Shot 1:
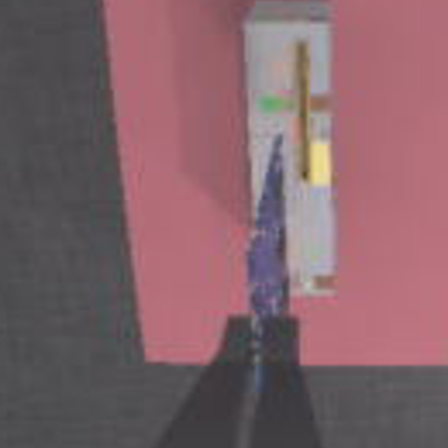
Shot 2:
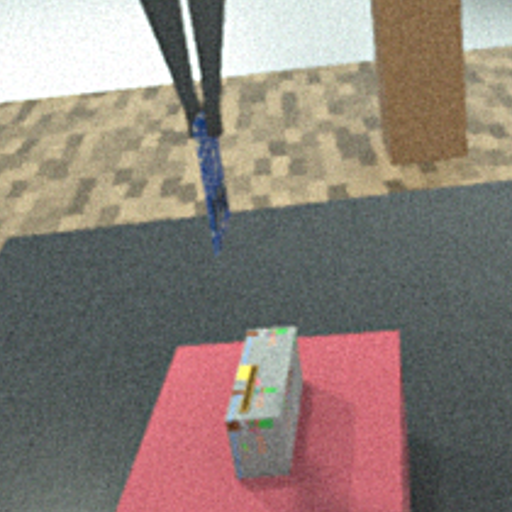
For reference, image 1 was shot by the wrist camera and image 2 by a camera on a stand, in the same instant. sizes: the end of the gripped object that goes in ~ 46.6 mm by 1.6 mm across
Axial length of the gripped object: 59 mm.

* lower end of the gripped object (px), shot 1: (283, 221)
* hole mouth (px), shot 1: (303, 114)
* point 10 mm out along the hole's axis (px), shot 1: (301, 124)
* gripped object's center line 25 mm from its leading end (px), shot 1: (273, 271)
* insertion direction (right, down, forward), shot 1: [0.06, -0.40, 0.92]
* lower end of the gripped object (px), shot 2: (223, 238)
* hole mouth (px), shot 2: (249, 386)
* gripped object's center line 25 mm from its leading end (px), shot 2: (215, 186)
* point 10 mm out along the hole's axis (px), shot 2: (246, 369)
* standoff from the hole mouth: 80.0 mm
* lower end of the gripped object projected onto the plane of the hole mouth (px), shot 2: (249, 386)
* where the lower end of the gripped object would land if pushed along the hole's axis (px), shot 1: (303, 114)
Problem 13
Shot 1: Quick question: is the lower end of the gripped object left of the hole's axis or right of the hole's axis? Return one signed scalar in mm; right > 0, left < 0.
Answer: 0.0
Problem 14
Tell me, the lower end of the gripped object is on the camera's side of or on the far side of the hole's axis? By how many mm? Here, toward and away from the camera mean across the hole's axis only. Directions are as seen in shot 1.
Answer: 0.1 mm to the camera's side
